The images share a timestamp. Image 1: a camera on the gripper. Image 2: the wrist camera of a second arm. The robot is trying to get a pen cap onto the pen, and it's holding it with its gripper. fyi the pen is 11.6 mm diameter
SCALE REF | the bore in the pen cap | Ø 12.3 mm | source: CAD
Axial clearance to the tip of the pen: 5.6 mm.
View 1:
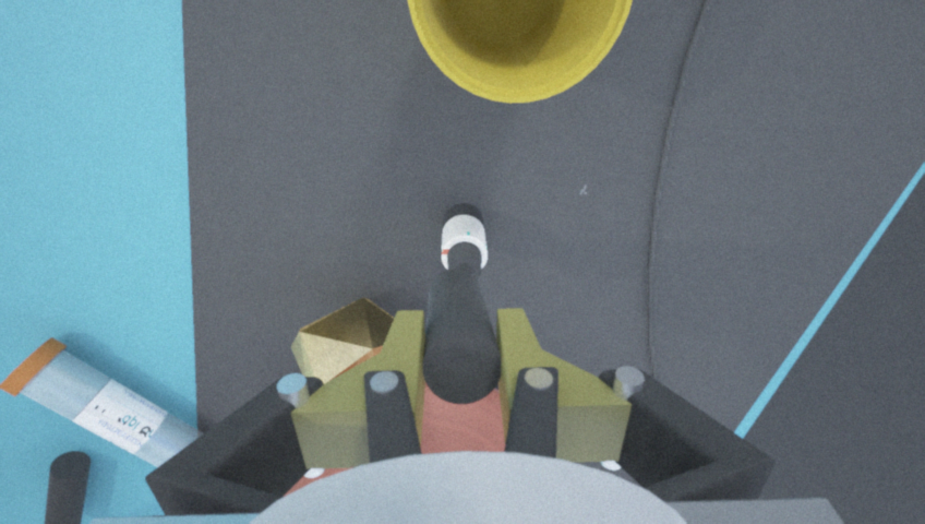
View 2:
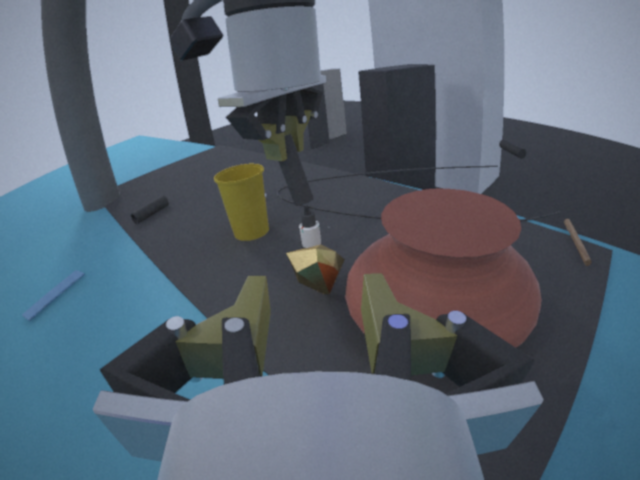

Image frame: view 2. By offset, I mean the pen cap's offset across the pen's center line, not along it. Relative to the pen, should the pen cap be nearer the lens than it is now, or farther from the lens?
Farther
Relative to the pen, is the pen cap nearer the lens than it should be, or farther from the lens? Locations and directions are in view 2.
Nearer
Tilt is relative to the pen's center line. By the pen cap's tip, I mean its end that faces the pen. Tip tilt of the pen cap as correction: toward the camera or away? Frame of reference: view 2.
As correction, the tip should be tilted 11° away from the camera.
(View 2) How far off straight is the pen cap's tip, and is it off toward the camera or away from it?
11°, toward the camera
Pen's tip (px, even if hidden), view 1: (465, 281)
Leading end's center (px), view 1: (455, 293)
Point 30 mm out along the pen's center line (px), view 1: (467, 344)
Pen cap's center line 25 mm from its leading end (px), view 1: (458, 323)
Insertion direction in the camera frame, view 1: [-0.02, -0.48, 0.88]
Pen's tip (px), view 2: (306, 206)
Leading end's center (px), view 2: (304, 201)
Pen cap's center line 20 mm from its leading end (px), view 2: (295, 176)
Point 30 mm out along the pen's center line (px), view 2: (301, 169)
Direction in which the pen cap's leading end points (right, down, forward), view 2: [0.33, 0.89, 0.33]
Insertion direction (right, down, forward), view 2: [0.11, 0.85, 0.51]
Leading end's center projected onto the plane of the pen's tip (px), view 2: (305, 208)
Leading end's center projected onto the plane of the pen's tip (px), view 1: (455, 283)
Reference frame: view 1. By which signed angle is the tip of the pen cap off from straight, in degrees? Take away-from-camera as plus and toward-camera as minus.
+16°
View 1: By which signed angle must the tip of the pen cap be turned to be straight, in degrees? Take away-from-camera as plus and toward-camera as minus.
-16°
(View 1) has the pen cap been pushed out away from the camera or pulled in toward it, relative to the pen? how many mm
pushed out away from the camera, 0.9 mm
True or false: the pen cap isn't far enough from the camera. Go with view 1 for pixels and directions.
False
